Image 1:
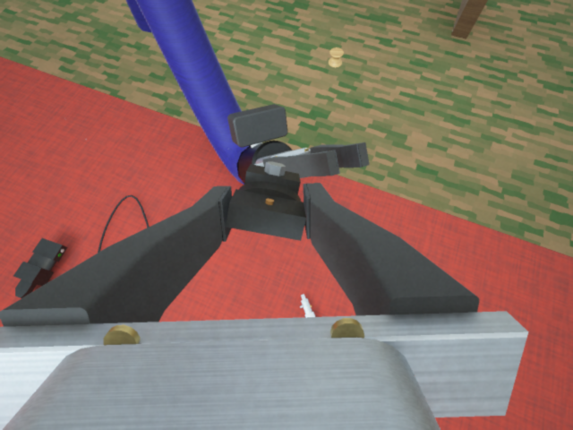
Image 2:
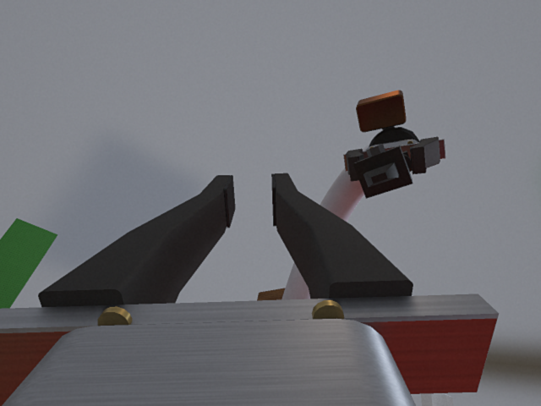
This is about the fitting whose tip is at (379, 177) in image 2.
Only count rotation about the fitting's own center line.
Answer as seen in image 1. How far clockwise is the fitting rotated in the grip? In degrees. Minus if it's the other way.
13
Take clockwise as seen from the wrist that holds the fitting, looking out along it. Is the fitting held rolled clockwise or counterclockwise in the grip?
Clockwise
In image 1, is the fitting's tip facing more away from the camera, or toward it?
Away
